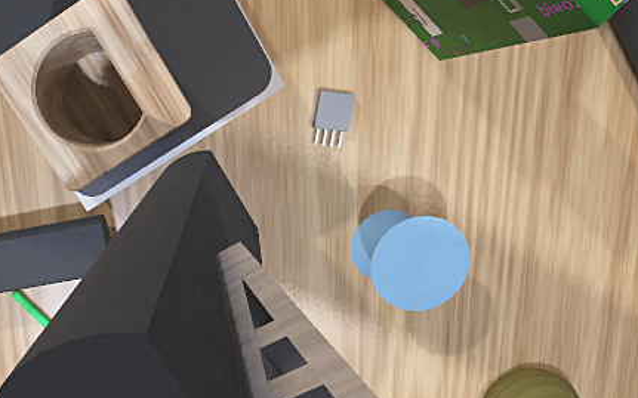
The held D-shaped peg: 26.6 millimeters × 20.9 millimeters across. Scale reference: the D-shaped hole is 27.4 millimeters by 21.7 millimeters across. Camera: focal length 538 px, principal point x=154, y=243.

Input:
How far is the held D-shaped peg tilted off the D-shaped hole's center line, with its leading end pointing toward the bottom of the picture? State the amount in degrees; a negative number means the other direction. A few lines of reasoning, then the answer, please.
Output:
Leading end at x=206, y=206
50 mm back along its center line: x=188, y=285
If it were straight, that would be at x=234, y=260
The difference has a component of 26.0 px toward the bottom of the picture
At about 6.46 px/mm, that's 26.0 / 6.46 = 4.0 mm
Its back end leans asin(4.0 / 50) = 5° that way, so its leading end points toward the top of the picture
Answer: -5
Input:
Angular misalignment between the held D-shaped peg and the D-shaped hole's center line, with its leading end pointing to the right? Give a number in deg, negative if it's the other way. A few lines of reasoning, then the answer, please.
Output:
Leading end at x=206, y=206
50 mm back along its center line: x=188, y=285
If it were straight, that would be at x=234, y=260
The difference has a component of 45.6 px to the left
At about 6.72 px/mm, that's 45.6 / 6.72 = 6.8 mm
Its back end leans asin(6.8 / 50) = 8° that way, so its leading end points to the right
Answer: 8
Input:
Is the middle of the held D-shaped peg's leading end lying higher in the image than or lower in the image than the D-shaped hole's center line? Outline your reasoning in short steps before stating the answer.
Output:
Leading end at x=206, y=206, D-shaped hole at x=90, y=91
Gap along the axis ≈ 8.5 mm
Pushed straight in, it lands at x=204, y=200
Its miss has a component of 109.5 px toward the bottom of the picture
Scale that way ≈ 4.09 px/mm
Offset = 109.5 / 4.09 = 26.8 mm
Answer: lower
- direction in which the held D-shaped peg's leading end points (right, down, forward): [0.15, -0.30, 0.94]
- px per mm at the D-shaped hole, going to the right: 4.1
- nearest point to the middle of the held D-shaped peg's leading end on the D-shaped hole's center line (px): x=85, y=89
